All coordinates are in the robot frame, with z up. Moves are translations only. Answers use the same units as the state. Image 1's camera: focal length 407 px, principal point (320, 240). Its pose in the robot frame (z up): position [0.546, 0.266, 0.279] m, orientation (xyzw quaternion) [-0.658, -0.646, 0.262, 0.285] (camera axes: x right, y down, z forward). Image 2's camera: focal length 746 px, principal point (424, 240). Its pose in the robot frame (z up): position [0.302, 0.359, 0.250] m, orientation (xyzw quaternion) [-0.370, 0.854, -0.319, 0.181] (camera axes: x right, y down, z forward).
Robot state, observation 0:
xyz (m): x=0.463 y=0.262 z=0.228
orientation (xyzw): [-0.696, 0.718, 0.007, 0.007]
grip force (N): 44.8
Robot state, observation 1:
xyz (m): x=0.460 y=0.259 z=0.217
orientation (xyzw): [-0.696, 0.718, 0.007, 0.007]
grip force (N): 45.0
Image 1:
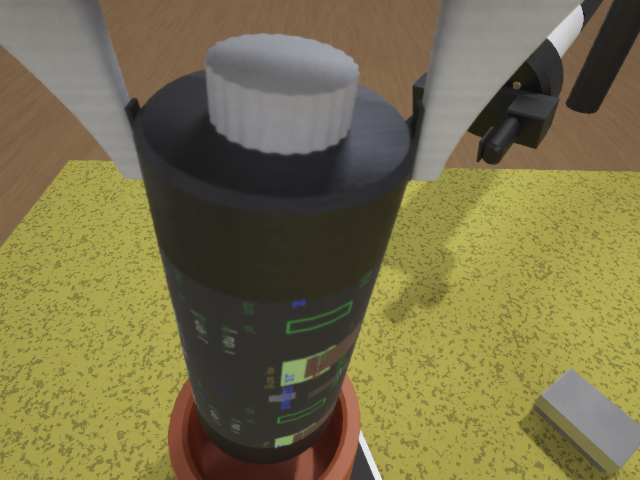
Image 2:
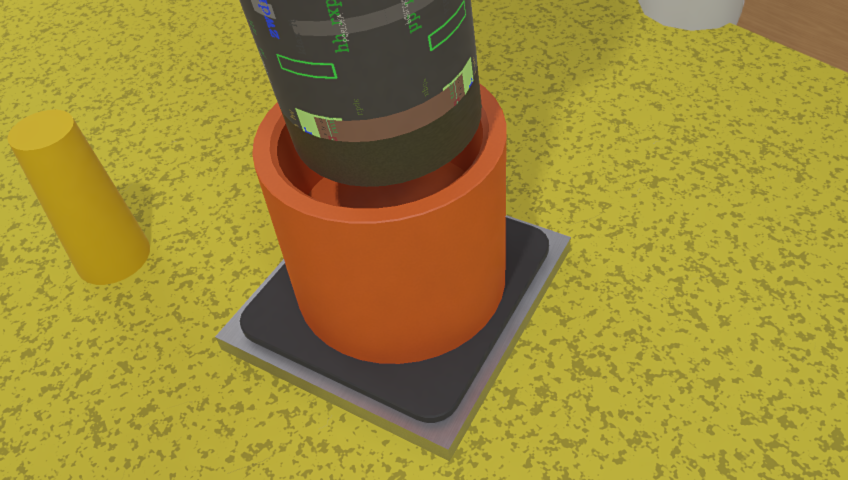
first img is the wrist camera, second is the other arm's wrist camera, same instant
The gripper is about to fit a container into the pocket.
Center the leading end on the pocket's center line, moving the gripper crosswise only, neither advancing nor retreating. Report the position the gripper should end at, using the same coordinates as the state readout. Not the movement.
x=0.467 y=0.258 z=0.217
